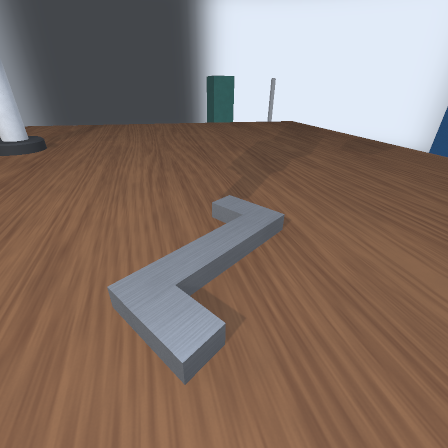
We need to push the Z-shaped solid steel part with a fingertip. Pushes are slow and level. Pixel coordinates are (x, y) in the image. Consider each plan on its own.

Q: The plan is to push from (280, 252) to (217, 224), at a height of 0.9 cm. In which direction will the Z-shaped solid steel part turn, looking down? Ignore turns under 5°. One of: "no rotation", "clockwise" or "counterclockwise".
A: counterclockwise

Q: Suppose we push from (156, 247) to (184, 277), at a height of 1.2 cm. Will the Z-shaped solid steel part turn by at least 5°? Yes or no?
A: Yes

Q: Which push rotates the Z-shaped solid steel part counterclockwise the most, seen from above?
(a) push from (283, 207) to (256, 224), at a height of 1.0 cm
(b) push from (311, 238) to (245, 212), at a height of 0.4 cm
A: (b)

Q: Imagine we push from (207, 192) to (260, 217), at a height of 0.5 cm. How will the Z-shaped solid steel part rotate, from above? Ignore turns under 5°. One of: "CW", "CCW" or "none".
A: CW

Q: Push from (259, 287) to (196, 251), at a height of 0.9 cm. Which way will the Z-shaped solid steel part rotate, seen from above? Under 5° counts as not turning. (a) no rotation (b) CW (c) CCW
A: b

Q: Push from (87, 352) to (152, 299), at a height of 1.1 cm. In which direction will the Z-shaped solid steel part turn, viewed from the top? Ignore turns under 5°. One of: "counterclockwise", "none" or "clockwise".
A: none

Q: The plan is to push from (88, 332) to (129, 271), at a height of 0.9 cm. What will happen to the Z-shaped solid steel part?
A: It slides, and turns clockwise by about 15° (seen from above).
